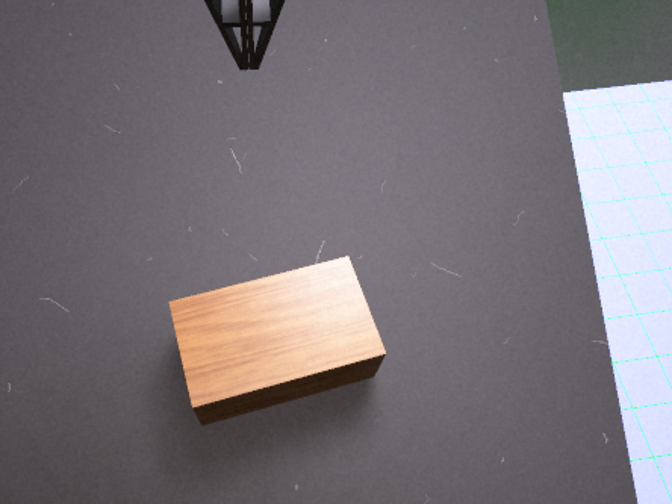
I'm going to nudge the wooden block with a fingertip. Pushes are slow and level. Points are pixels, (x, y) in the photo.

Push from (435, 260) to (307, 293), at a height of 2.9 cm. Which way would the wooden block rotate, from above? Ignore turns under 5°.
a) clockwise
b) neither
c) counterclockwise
c
